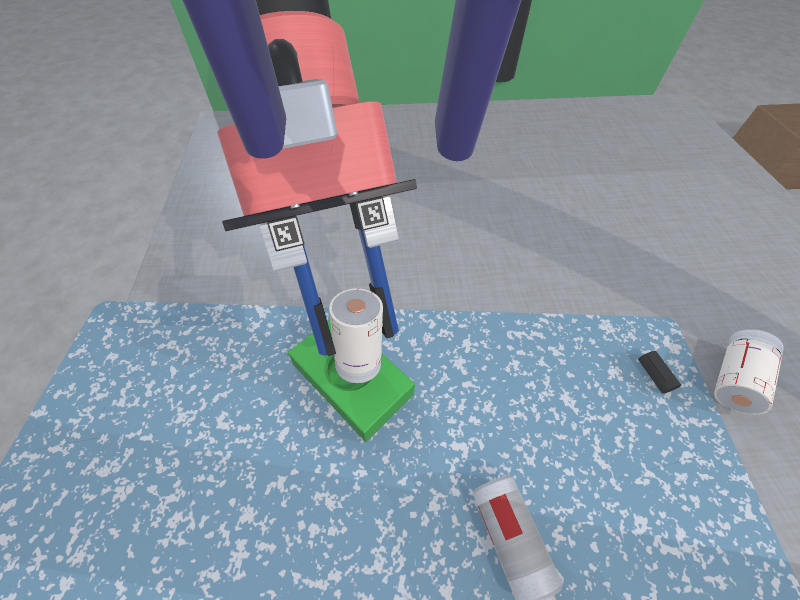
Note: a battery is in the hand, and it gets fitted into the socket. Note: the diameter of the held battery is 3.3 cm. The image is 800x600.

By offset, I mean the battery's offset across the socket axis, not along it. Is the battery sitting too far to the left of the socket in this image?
No
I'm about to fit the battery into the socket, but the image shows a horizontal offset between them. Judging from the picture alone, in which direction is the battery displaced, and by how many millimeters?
Right, 6 mm.
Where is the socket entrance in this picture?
(350, 366)
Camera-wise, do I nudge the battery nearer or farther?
farther
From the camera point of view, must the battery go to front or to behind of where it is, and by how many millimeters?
To behind, 5 mm
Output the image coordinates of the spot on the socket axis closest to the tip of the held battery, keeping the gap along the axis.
(348, 359)
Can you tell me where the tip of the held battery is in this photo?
(358, 364)
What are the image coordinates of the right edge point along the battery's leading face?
(380, 360)
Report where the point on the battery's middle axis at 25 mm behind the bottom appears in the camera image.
(357, 342)
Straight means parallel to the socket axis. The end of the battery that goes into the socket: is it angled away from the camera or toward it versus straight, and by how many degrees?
Toward the camera, 8.2°
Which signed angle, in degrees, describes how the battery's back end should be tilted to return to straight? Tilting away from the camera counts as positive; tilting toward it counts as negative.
-8.2°
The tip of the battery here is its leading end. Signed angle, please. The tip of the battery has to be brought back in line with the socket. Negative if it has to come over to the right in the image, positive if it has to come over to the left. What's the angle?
-4.5°
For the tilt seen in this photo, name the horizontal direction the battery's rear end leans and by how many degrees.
Right, 4.5°
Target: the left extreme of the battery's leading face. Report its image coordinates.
(335, 367)
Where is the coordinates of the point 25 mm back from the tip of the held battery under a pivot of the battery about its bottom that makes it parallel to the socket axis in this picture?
(355, 347)
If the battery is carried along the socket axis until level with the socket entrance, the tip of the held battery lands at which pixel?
(359, 371)
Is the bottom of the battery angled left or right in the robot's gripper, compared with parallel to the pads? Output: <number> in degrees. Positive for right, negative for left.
-5.3
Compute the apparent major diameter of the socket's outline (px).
46
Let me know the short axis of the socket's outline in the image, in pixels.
41
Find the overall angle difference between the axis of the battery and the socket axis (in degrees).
9.3
